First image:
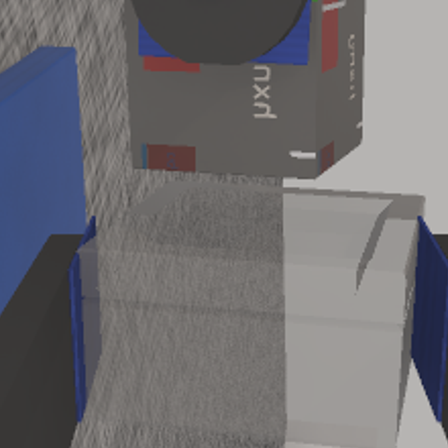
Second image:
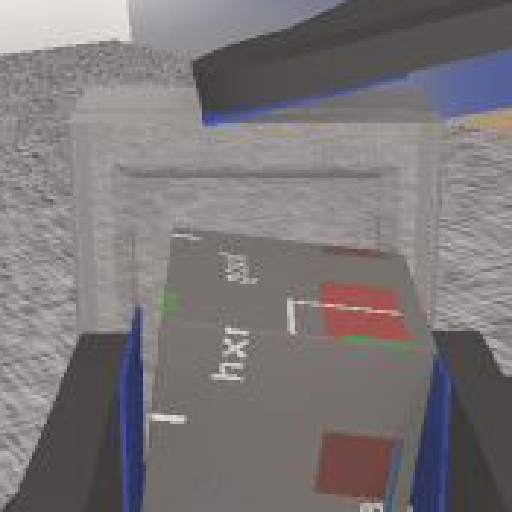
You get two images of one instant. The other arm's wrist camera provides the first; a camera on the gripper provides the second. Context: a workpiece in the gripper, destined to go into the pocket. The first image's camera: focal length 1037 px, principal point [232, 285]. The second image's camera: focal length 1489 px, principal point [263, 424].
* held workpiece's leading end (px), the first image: [252, 155]
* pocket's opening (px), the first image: [268, 219]
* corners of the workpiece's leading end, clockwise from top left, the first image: [131, 168], [201, 136], [361, 144], [315, 180]
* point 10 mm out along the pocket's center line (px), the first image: [269, 152]
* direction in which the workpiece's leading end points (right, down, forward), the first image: [0.02, 0.95, 0.31]
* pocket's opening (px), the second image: [256, 303]
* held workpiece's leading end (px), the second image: [273, 347]
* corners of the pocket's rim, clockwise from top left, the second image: [128, 182], [383, 181], [375, 417], [136, 418]
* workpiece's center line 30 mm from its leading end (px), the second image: [281, 457]
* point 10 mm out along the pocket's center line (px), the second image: [257, 330]
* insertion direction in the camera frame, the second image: [-0.02, -0.38, 0.92]
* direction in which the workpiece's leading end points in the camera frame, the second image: [-0.02, -0.40, 0.91]
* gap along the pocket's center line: 9.8 mm
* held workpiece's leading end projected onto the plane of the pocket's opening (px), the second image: [272, 320]
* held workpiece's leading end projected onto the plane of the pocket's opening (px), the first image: [251, 221]
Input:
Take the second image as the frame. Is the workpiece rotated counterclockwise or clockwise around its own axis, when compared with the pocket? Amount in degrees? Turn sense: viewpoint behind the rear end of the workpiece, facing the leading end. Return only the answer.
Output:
clockwise, 7°
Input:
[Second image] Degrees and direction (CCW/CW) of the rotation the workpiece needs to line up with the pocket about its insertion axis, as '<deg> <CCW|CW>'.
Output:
7 CCW
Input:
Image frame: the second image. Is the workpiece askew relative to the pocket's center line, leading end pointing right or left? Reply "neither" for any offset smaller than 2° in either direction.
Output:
neither
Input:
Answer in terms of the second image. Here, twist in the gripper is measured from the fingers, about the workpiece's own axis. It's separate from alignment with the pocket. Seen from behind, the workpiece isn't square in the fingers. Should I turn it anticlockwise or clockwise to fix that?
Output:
anticlockwise
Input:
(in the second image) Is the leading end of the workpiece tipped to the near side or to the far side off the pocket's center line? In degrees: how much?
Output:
near side, 1°
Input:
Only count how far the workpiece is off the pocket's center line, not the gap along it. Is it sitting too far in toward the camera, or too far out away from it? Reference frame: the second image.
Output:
Too far out away from it
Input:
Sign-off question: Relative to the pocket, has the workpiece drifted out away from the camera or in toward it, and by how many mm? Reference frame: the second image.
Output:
Out away from the camera, 2.3 mm
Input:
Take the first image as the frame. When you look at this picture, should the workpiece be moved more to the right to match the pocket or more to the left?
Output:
right
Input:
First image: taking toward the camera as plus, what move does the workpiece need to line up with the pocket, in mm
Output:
-1.4 mm
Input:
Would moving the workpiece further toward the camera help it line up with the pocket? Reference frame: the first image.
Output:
No
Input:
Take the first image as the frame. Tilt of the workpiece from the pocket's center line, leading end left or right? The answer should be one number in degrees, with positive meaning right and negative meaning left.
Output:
1
